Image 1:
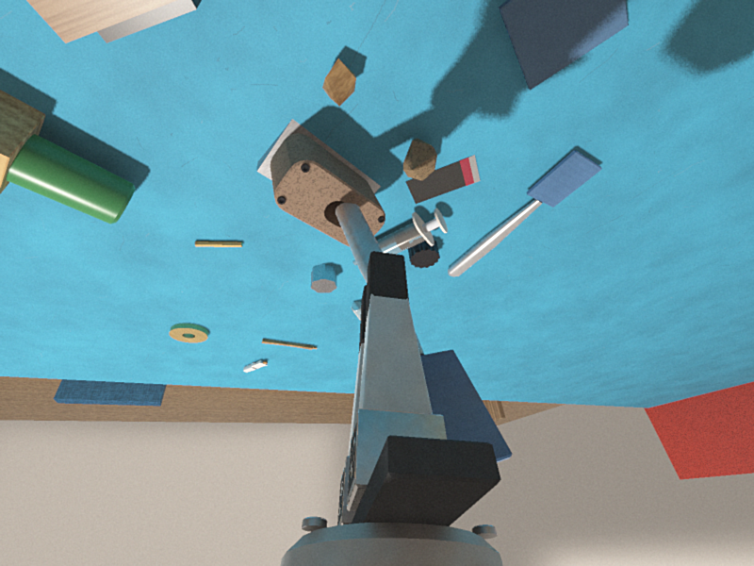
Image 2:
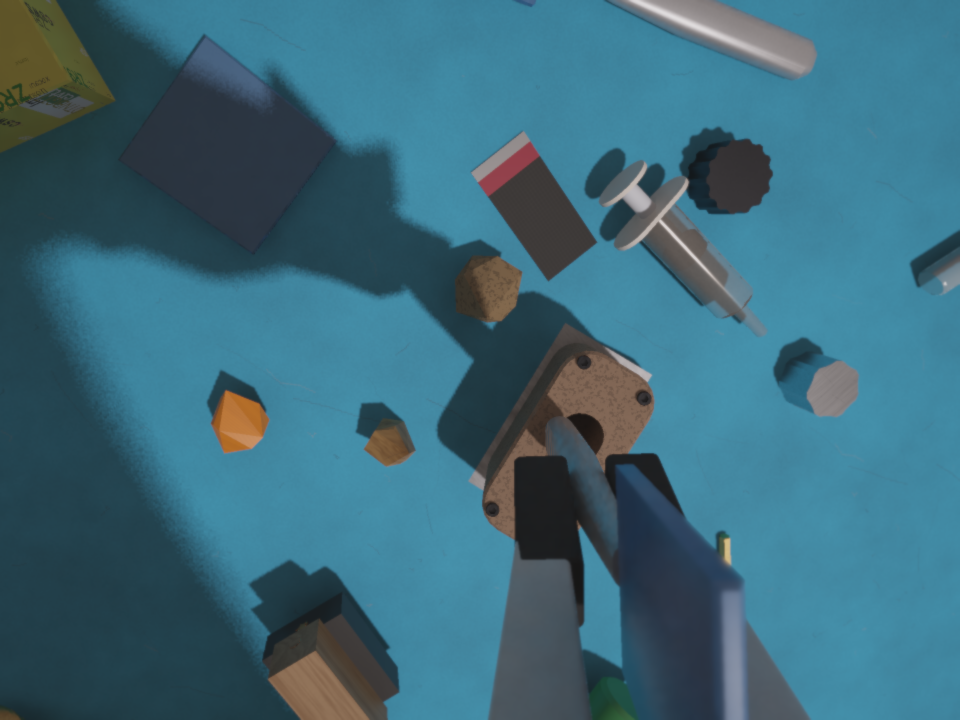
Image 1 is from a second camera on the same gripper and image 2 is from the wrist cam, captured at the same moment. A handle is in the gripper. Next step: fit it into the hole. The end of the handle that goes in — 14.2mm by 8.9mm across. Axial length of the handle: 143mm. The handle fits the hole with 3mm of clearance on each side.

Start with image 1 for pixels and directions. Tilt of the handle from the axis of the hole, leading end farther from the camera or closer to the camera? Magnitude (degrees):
closer, 2°
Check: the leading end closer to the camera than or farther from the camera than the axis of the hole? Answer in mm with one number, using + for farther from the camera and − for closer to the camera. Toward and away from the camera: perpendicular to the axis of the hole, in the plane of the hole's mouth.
-3.9
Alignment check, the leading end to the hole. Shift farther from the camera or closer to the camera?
farther
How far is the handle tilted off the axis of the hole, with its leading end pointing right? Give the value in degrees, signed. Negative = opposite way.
-1
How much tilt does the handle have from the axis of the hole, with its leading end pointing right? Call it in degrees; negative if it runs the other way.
-1
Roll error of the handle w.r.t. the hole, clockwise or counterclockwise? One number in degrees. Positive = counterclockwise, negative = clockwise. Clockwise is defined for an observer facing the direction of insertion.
33
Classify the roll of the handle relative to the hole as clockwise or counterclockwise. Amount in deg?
counterclockwise, 33°
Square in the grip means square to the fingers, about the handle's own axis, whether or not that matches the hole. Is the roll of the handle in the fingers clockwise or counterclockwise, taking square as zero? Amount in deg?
0°
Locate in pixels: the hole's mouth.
(340, 214)
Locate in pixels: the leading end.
(345, 207)
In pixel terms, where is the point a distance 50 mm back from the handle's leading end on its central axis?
(372, 263)
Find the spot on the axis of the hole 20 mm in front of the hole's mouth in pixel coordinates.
(347, 233)
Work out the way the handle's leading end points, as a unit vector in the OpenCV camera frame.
[-0.31, -0.68, 0.66]
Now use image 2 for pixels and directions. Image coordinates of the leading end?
(558, 436)
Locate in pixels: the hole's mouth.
(575, 443)
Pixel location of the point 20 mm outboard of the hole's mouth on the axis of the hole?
(582, 459)
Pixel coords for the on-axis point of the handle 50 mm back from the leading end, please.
(578, 475)
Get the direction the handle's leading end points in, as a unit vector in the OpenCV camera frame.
[0.04, -0.04, 1.00]
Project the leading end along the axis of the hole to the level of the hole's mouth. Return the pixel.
(558, 435)
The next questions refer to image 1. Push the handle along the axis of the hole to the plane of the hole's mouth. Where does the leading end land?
(345, 206)
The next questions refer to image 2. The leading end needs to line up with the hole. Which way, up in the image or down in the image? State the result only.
down
